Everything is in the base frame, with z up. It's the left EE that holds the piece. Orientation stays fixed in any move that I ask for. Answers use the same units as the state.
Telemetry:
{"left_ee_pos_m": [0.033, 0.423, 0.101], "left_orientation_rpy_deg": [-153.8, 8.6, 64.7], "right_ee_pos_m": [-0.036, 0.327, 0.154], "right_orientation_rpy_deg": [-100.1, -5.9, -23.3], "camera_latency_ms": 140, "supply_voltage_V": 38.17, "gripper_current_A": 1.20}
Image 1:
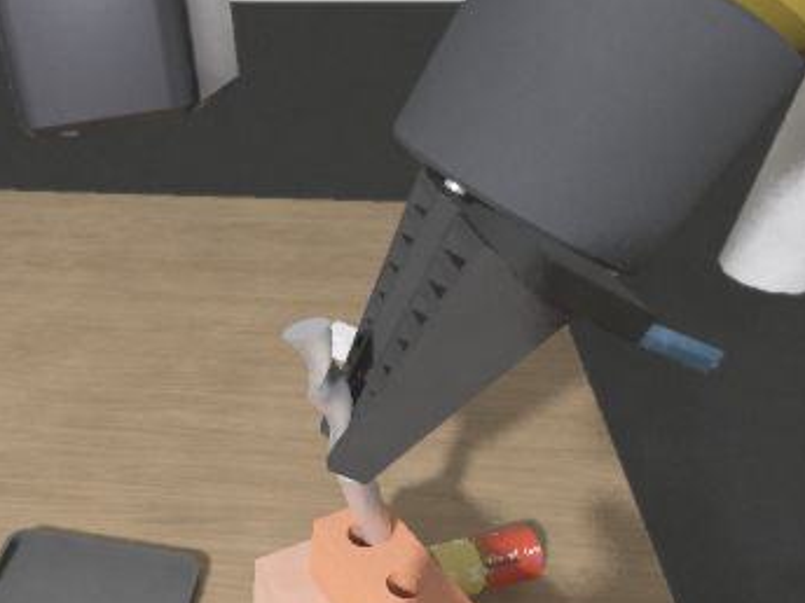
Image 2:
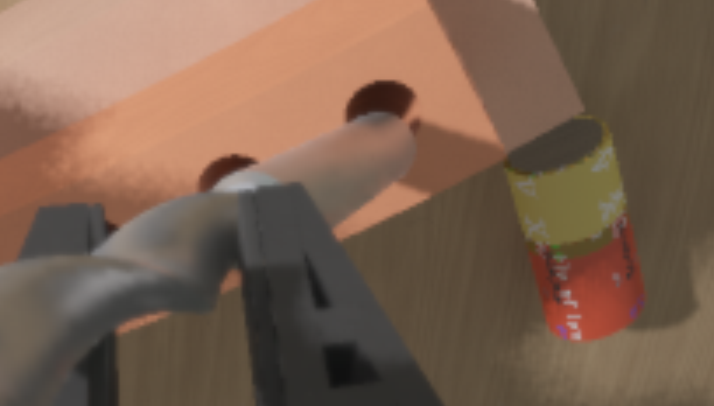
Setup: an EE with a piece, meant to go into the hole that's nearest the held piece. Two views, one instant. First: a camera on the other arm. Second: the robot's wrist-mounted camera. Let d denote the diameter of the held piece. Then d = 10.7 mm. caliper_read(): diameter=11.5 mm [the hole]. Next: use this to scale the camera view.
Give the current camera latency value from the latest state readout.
140 ms
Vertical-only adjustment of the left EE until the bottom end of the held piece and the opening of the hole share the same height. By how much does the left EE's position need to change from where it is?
[0.000, 0.000, -0.002]
